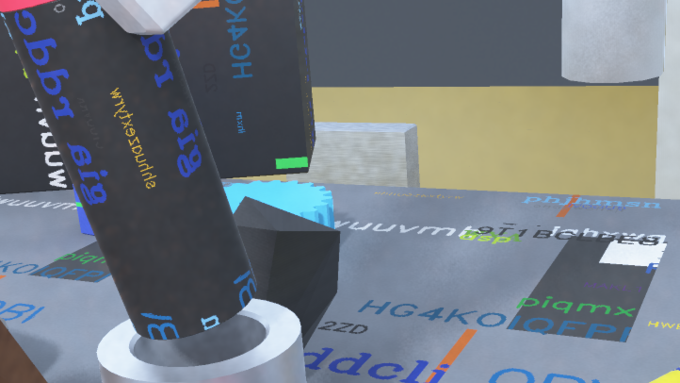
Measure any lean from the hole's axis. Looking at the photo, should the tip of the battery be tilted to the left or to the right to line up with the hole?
To the left.

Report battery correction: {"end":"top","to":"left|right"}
{"end":"top","to":"right"}

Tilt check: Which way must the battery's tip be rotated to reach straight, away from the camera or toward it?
The tip must be rotated 4° toward the camera.

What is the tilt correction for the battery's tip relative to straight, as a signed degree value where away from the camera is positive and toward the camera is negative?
-4°

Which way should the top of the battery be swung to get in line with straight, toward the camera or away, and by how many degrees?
Away from the camera, 4°
